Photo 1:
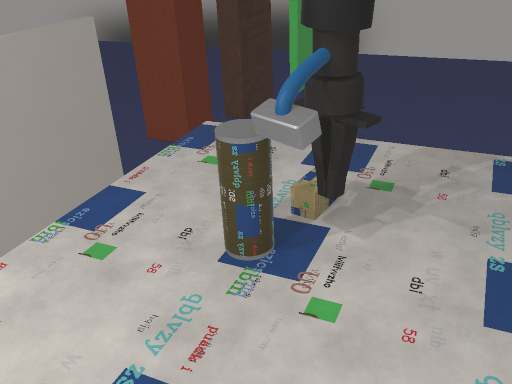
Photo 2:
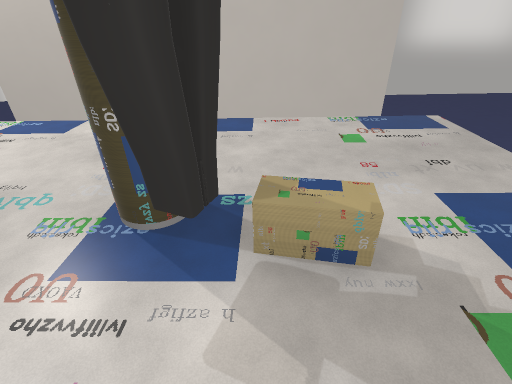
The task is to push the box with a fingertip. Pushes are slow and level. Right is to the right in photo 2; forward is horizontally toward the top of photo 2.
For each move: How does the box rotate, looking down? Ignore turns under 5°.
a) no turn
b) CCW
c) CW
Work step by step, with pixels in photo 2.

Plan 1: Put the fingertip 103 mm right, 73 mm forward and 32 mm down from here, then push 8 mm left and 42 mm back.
Center of mass: [313, 218]
Path: [361, 181] to [370, 216]
Looking along the push, its line passes 32 mm left of the center of mass.
Pushing on the left turns it clockwise.
Answer: c
